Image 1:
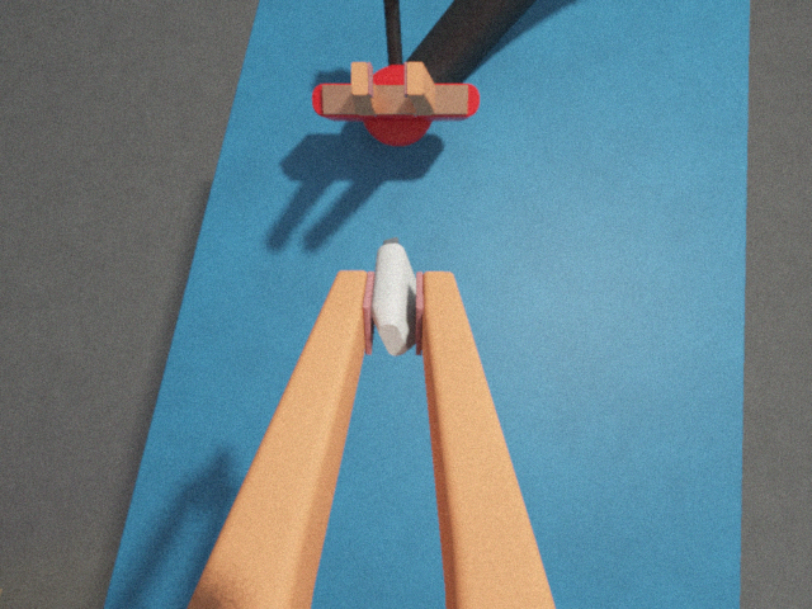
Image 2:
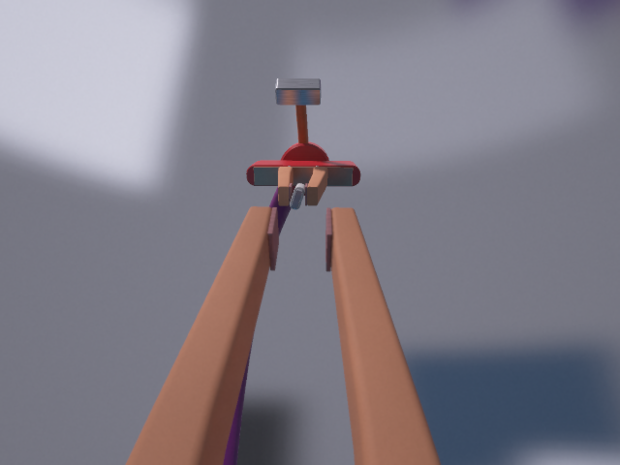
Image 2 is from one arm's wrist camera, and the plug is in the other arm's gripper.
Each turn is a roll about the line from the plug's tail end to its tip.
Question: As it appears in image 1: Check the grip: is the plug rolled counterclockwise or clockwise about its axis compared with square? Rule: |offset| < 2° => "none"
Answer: counterclockwise

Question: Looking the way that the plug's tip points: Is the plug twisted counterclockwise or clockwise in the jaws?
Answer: counterclockwise

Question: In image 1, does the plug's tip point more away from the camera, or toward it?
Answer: away

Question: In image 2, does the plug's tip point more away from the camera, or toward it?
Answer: toward
